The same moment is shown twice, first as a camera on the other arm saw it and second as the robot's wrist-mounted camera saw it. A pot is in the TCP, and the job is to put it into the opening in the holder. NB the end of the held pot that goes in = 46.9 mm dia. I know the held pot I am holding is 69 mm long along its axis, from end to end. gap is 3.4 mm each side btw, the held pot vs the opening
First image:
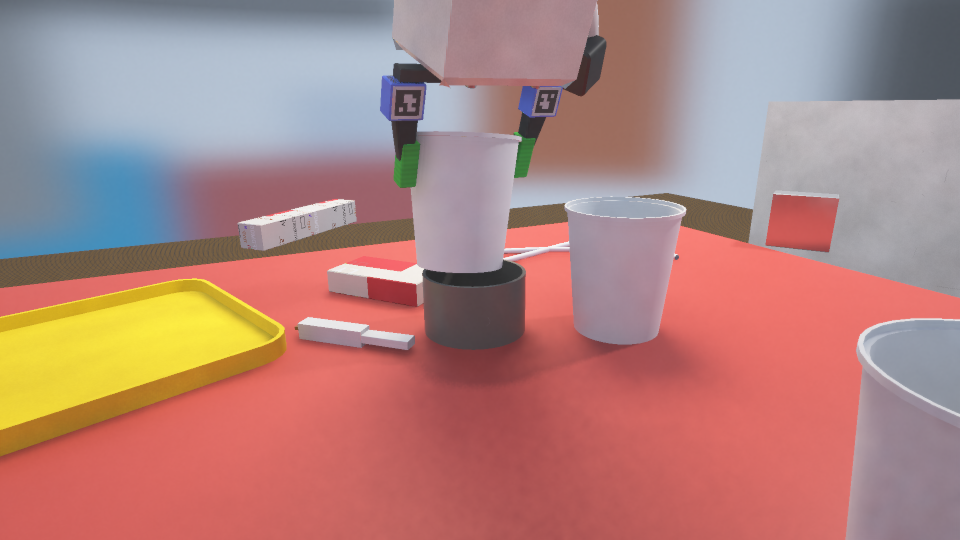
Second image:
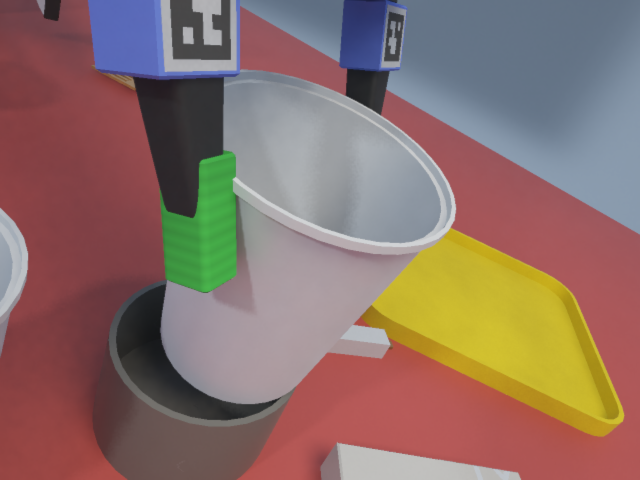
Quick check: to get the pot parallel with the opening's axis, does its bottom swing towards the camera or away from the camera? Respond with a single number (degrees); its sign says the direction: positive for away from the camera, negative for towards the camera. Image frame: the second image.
-7

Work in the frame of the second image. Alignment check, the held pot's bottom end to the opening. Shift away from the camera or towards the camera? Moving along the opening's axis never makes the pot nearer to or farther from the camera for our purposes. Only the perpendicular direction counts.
Towards
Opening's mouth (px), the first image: (474,270)
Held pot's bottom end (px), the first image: (459,264)
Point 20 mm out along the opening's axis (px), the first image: (473,235)
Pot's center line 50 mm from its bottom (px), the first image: (461,173)
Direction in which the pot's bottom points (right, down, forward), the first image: [-0.03, 0.98, 0.19]
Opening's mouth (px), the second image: (212,341)
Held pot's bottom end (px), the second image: (240,332)
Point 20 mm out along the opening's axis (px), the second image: (230,292)
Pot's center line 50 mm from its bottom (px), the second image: (299,211)
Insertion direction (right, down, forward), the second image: [-0.37, 0.78, 0.50]
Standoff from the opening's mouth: 3.3 mm
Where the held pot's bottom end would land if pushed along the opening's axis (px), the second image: (237,339)
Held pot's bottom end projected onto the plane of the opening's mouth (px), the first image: (459,270)
